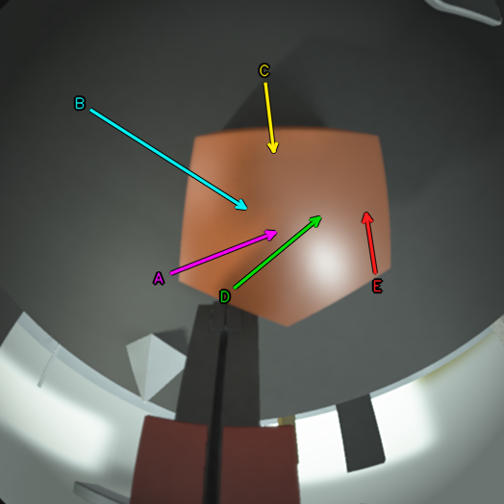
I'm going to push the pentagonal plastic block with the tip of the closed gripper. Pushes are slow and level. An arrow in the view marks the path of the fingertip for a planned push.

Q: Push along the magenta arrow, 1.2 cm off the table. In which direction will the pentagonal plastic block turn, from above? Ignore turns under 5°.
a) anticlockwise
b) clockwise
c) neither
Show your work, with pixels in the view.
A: The push goes from (171, 273) to (274, 232).
In the view, it goes mostly right.
The center of mass is at (283, 213). Projected to the push's height, it's at (280, 204).
The push's line passes below the center of mass.
Pushing right, below the center of mass, turns it counterclockwise.
Answer: a
